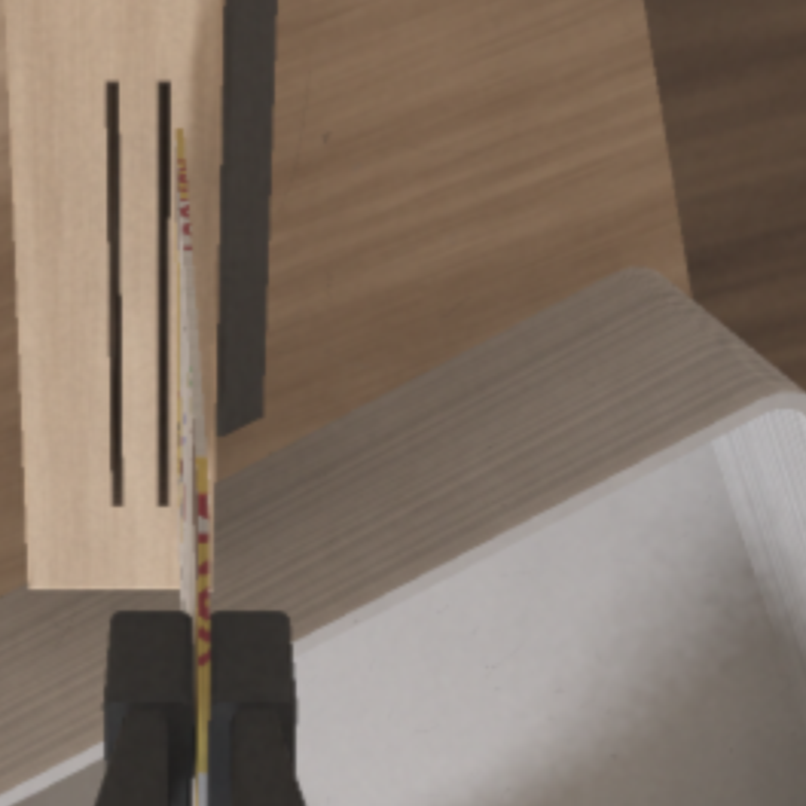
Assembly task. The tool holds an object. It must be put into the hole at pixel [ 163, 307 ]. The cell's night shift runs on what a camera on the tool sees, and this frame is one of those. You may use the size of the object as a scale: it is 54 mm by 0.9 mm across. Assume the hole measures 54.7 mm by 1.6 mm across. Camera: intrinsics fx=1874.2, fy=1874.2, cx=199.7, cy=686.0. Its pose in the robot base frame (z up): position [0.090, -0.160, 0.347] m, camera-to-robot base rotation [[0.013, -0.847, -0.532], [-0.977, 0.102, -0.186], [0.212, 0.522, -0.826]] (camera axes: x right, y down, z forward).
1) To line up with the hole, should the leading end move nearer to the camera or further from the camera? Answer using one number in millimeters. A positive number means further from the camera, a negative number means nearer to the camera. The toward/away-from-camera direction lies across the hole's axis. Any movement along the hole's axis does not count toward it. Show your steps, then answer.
Leading end at (180, 343), hole at (163, 307)
Gap along the axis ≈ 1.6 mm
Pushed straight in, it lands at (180, 338)
Its miss has a component of 31.1 px further from the camera
Scale that way ≈ 7.68 px/mm
Offset = 31.1 / 7.68 = 4.0 mm
=> -4.0

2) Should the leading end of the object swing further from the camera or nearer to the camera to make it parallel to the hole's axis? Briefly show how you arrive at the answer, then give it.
Leading end at (180, 343)
50 mm back along its center line: (191, 552)
If it were straight, that would be at (180, 529)
The difference has a component of 23.0 px further from the camera
At about 8.76 px/mm, that's 23.0 / 8.76 = 2.6 mm
Its back end leans asin(2.6 / 50) = 3° that way, so its leading end points nearer to the camera
=> further

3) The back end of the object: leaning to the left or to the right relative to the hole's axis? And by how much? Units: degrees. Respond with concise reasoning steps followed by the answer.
Leading end at (180, 343)
50 mm back along its center line: (191, 552)
If it were straight, that would be at (180, 529)
The difference has a component of 11.8 px to the right
At about 9.86 px/mm, that's 11.8 / 9.86 = 1.2 mm
Its back end leans asin(1.2 / 50) = 1° that way, so its leading end points to the left
=> right, 1°

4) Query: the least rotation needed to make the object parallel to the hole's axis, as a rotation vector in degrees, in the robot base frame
[-1, 3, -1]

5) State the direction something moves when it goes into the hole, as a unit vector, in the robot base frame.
[0.00, -0.20, -0.98]

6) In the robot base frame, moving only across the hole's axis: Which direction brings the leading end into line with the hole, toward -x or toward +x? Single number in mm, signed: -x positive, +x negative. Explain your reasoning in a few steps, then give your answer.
Move to the right ≈ -2.2 mm, along [-0.01, -0.98, 0.20]
Move further from the camera ≈ -4.1 mm, along [-1.00, 0.01, 0.00]
x: -2.2 × -0.01 + -4.1 × -1.0 = 4.1 mm
=> -4.1

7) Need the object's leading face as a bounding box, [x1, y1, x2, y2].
[175, 139, 184, 523]

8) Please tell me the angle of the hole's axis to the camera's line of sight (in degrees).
21°

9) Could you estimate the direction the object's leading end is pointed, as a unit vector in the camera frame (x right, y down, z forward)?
[-0.03, -0.58, 0.82]
